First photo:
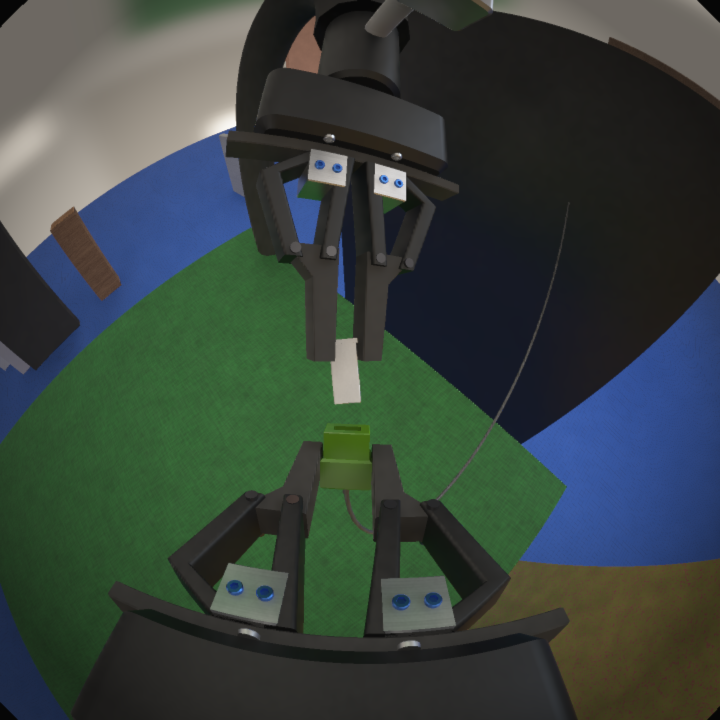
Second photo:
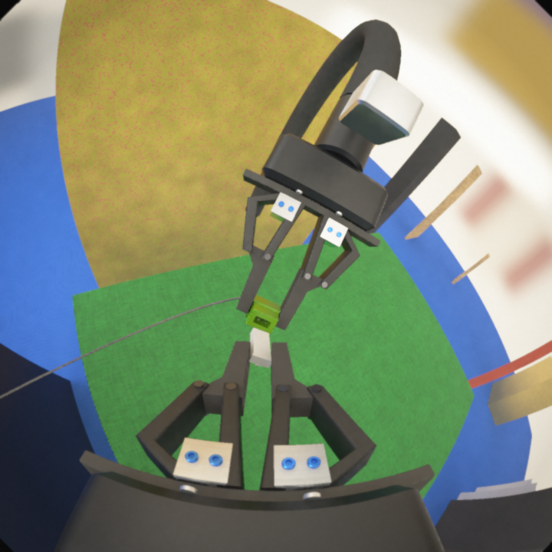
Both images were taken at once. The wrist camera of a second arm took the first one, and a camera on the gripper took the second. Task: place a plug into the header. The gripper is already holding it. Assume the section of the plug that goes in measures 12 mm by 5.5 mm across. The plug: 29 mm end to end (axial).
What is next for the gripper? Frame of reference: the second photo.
Swing the plug's rear end 5° left and 8° toward the camera, pivoting on its tip. Move the plug 0.9 mm right and 3.2 mm toward the camera. Then slide it straight in.

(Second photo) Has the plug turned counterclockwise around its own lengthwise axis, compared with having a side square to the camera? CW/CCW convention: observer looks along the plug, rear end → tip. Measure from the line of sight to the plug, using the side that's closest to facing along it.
No

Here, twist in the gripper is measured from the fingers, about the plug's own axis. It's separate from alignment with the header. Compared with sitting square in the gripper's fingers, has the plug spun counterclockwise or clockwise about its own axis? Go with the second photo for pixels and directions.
Clockwise
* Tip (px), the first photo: [347, 402]
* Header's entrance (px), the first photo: [347, 428]
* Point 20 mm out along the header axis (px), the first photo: [348, 385]
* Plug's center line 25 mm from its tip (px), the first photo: [343, 348]
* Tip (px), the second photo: [259, 333]
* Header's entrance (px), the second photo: [261, 322]
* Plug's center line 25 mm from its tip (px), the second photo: [260, 357]
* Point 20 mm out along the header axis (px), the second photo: [260, 335]
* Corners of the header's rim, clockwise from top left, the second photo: [255, 315], [271, 322], [267, 328], [252, 322]
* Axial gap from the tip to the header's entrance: 11.3 mm
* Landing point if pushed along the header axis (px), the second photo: [260, 325]
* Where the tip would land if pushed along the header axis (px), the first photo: [347, 426]
